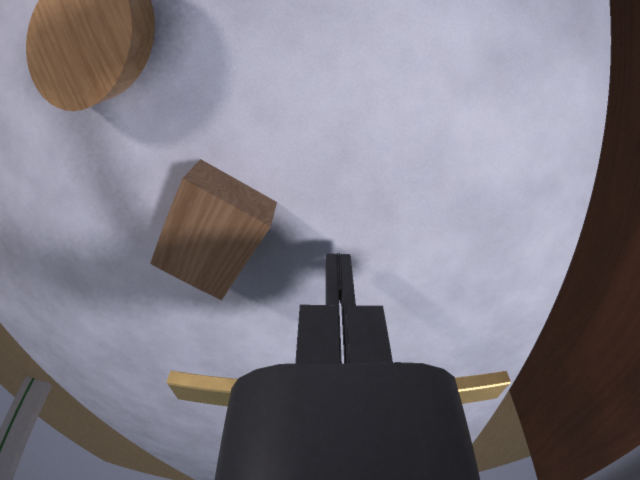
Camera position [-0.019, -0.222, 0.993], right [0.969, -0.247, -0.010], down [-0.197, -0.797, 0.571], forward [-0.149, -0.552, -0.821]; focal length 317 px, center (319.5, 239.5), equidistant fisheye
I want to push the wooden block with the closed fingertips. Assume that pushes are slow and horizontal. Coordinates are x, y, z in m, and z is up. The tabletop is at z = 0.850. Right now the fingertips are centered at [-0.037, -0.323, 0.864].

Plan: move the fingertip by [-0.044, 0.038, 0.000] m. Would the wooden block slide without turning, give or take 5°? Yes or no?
No

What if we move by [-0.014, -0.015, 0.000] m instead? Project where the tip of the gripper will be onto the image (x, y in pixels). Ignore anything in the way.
[319, 285]

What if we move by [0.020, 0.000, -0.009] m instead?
[374, 242]

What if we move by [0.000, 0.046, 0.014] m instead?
[314, 195]

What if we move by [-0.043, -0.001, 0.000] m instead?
[260, 275]

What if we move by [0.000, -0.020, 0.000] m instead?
[345, 287]
